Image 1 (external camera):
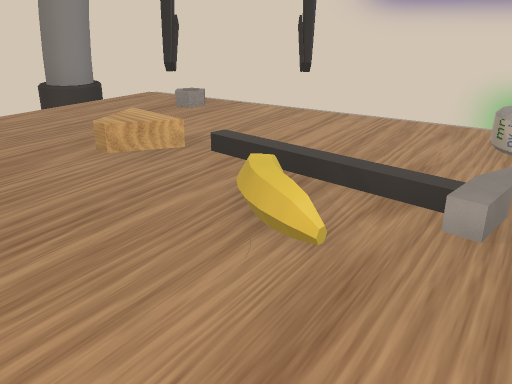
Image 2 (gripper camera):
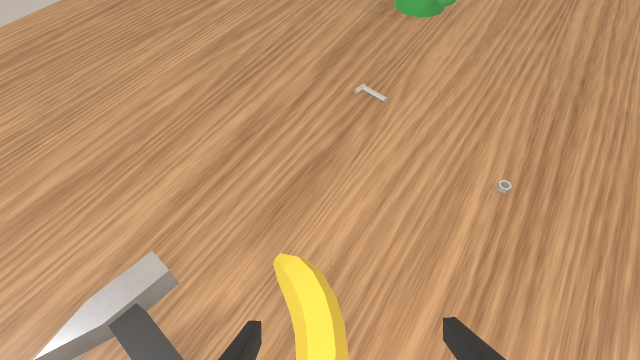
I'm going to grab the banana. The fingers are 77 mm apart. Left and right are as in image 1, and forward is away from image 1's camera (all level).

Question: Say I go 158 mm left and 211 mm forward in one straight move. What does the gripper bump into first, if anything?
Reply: Nothing
